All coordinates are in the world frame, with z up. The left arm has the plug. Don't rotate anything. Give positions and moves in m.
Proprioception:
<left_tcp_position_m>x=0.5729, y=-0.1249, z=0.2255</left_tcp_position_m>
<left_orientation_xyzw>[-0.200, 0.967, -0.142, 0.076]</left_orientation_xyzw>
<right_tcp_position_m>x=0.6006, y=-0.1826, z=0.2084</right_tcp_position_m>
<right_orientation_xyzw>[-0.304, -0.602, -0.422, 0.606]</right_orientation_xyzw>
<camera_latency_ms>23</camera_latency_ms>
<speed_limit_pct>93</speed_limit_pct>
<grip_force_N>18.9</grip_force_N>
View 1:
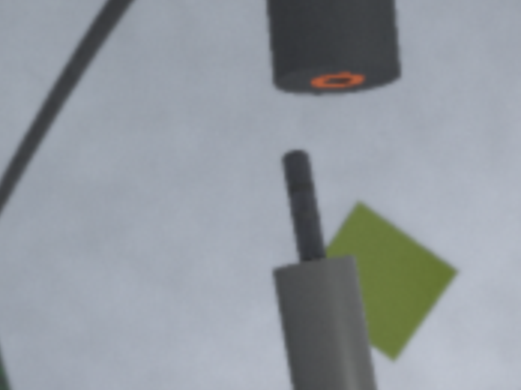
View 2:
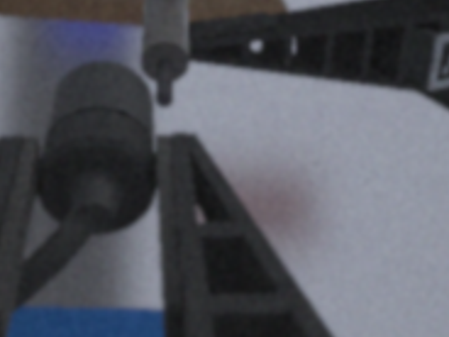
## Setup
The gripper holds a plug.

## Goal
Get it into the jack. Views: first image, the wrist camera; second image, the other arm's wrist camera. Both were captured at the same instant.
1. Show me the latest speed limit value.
93%
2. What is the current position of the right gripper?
x=0.6006, y=-0.1826, z=0.2084
